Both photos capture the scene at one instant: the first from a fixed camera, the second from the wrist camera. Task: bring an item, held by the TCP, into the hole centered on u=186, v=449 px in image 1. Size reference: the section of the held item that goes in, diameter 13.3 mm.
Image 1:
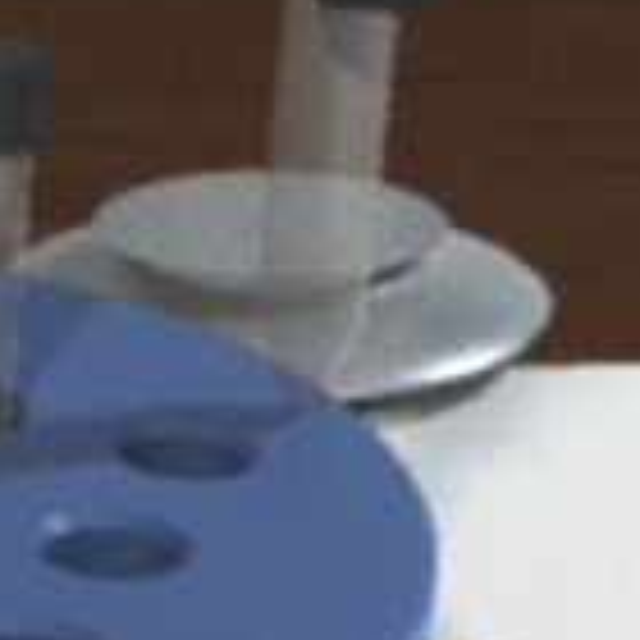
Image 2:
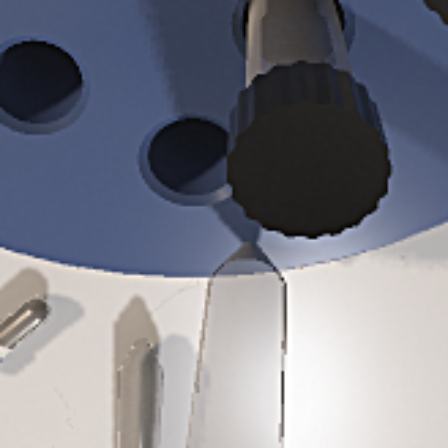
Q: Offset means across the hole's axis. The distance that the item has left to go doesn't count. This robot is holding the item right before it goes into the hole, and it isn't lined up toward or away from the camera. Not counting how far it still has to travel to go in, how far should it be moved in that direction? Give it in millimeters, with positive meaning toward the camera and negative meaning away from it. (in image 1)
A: +14.6 mm
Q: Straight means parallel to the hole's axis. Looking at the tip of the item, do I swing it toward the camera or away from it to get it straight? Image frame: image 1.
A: Toward
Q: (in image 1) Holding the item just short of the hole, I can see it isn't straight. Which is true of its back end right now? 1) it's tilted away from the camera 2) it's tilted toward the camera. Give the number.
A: 2
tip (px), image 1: (301, 401)
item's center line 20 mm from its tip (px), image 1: (316, 247)
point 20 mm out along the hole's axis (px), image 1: (201, 287)
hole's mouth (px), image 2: (192, 162)
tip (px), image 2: (250, 248)
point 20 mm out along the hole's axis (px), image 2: (183, 230)
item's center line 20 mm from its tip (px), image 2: (244, 323)
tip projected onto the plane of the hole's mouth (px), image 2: (250, 244)
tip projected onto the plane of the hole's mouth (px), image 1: (300, 411)
